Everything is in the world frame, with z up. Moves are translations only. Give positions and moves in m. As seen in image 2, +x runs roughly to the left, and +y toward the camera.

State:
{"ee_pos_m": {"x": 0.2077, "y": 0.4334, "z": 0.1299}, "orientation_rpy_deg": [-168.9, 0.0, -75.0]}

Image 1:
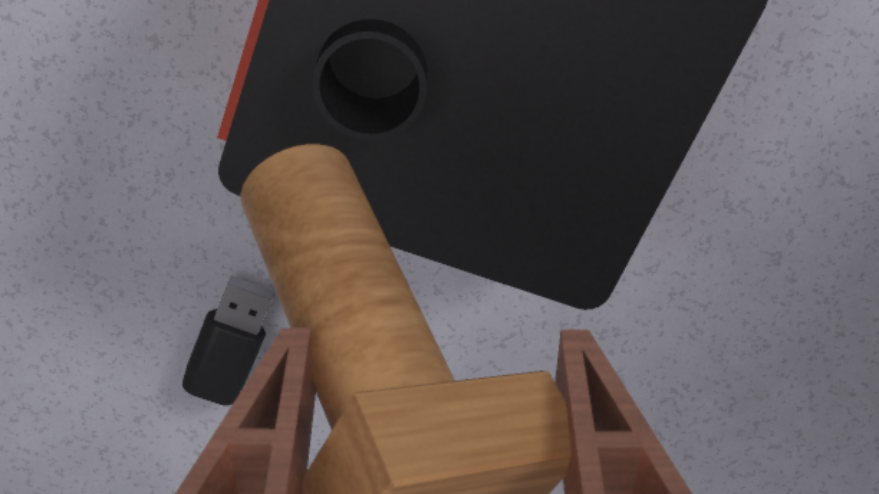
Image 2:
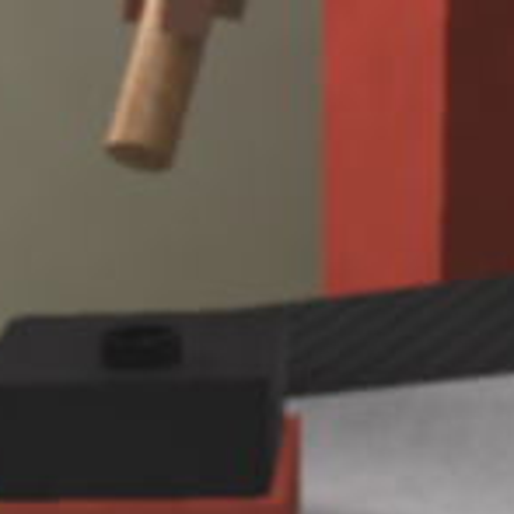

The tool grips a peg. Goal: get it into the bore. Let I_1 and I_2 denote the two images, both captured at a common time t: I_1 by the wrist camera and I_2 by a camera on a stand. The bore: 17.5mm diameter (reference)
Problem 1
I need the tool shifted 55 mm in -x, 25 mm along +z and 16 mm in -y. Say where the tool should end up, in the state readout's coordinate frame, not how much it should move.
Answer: {"x": 0.1527, "y": 0.4174, "z": 0.1549}
